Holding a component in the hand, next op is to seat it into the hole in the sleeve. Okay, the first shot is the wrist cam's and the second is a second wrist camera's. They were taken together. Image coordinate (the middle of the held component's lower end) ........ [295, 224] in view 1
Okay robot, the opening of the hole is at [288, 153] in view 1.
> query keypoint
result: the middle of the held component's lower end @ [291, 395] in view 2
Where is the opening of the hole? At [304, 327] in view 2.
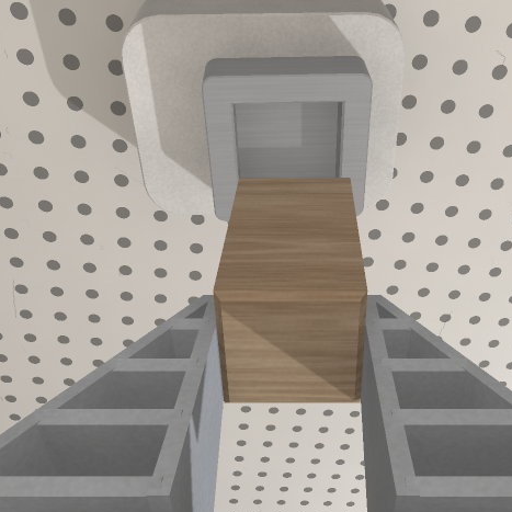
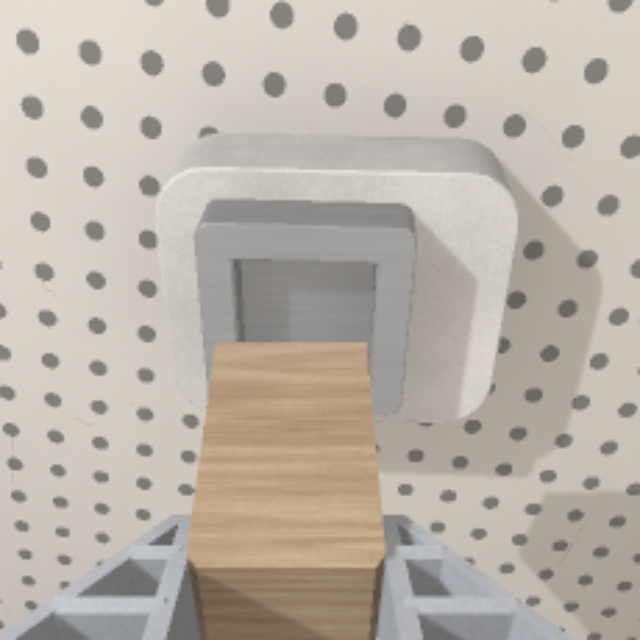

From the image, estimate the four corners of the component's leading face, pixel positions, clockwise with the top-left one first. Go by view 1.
[245, 180], [344, 180], [341, 264], [250, 264]
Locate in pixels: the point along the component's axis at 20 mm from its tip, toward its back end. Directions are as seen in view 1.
[293, 271]
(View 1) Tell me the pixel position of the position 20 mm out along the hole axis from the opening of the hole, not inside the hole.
[291, 193]
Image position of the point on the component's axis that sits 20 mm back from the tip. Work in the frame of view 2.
[290, 478]
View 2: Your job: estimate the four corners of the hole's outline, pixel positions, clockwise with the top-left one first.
[233, 261], [376, 265], [368, 387], [240, 382]
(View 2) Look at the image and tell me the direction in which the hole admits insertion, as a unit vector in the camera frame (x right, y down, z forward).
[0.06, -0.63, 0.78]
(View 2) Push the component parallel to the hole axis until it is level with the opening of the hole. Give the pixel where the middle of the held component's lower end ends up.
[302, 314]
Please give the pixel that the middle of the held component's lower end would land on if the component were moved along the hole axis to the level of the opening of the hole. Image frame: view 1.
[290, 163]
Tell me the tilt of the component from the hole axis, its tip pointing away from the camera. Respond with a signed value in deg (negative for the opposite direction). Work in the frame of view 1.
6.4
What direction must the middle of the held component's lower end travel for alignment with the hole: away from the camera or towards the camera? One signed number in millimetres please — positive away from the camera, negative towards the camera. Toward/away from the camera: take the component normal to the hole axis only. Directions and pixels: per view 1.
-2.8
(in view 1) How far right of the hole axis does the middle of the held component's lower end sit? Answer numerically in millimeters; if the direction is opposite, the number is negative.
0.2
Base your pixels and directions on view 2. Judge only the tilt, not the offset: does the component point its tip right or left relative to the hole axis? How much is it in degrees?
4.2° left
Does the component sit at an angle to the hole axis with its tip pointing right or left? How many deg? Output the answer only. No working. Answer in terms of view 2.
4.2° left
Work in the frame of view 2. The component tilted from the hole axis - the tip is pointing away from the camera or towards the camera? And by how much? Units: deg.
5.7° towards
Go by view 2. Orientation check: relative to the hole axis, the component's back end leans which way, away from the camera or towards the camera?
away
